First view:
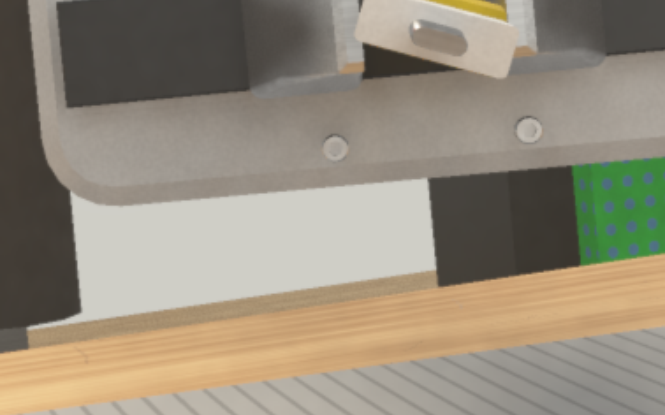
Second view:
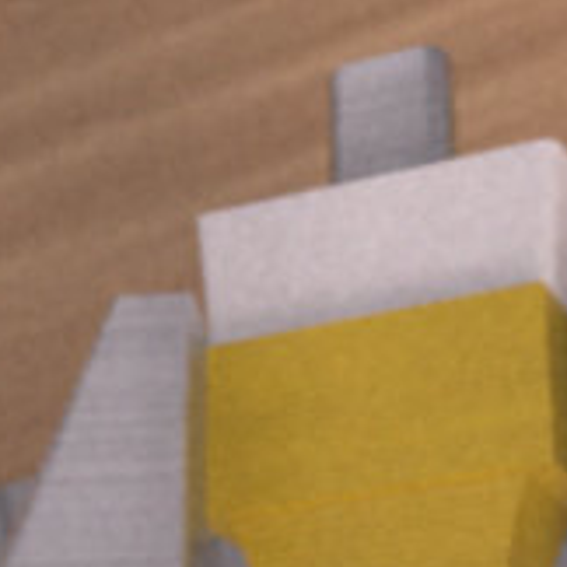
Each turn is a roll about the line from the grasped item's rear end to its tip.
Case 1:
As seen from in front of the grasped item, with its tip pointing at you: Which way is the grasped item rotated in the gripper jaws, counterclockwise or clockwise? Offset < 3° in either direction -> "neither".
Clockwise
